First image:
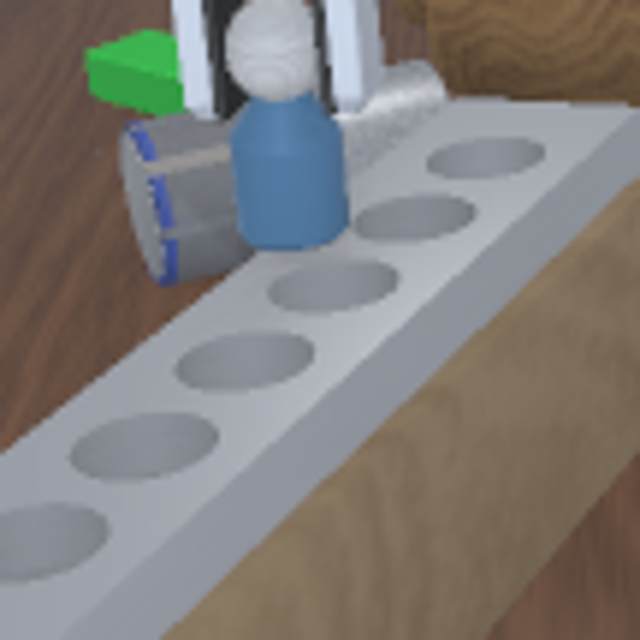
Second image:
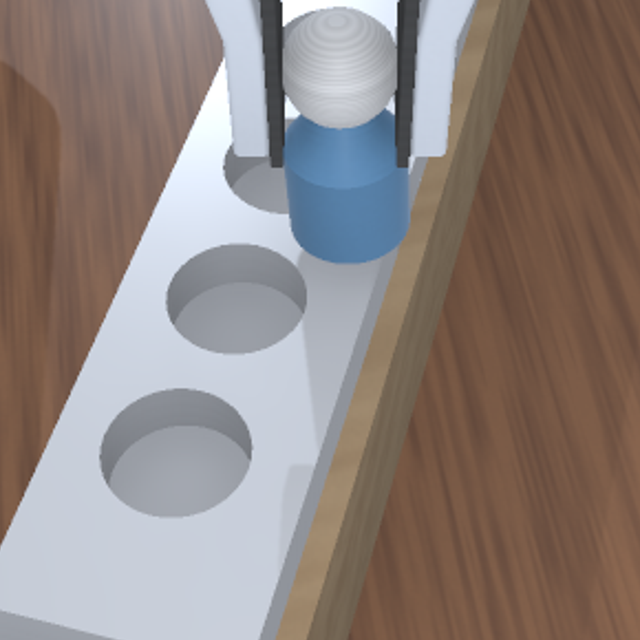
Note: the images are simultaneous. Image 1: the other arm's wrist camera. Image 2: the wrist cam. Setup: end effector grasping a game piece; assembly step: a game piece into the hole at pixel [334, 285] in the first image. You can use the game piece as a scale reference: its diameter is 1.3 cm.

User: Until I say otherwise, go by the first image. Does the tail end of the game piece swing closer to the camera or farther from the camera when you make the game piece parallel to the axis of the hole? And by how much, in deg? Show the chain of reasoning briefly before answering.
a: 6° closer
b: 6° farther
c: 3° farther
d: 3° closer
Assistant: If it were straight, the game piece would be seen about 69° from end-on
It's seen about 66° from end-on
Its tail end leans 69 - 66 = 3° closer to the camera, so its lower end points farther from the camera
Final answer: c
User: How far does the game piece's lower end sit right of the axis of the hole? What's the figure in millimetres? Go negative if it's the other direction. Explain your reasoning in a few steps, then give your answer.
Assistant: Lower end at (295, 229), hole at (334, 285)
Gap along the axis ≈ 2.4 mm
Pushed straight in, it lands at (297, 249)
Its miss has a component of 31.0 px left
Scale that way ≈ 8.78 px/mm
Offset = 31.0 / 8.78 = 3.5 mm
Final answer: -3.5
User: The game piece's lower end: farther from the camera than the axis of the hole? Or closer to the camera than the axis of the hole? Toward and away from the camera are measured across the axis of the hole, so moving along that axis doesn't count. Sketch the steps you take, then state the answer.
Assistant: The first image: lower end at (295, 229), hole at (334, 285)
The second image: lower end at (350, 222), hole at (288, 164)
Let g be the gap along the axis, d the offset away from the first image's camera, and s the offset to the right in the first image
s ≈ -3.5 mm
In the first image it looks 7.0 mm out along the axis: 0.92 g + 0.38 d = 7.0
In the second image it looks -6.4 mm out along the axis: 0.69 g - 0.71 d - 0.18 s = -6.4
Solving: g = 2.5 mm, d = 12.3 mm
Final answer: farther
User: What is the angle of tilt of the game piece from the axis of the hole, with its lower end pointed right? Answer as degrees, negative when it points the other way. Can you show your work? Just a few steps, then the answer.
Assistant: Lower end at (295, 229)
20 mm back along its center line: (278, 64)
If it were straight, that would be at (271, 62)
The difference has a component of 6.9 px right
At about 8.93 px/mm, that's 6.9 / 8.93 = 0.8 mm
Its tail end leans asin(0.8 / 20) = 2° that way, so its lower end points left
Final answer: -2
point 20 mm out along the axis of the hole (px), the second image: (283, 31)
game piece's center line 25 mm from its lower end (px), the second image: (338, 43)
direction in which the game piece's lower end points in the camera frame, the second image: [0.05, 0.64, 0.77]
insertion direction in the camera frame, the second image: [0.00, 0.61, 0.79]
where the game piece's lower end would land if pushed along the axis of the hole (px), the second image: (350, 237)
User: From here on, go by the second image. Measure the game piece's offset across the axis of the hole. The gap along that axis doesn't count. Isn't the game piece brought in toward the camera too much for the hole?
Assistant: Yes
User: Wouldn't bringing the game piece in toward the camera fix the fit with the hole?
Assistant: No
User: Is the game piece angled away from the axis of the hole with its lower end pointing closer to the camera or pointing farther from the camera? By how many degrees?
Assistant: closer, 2°
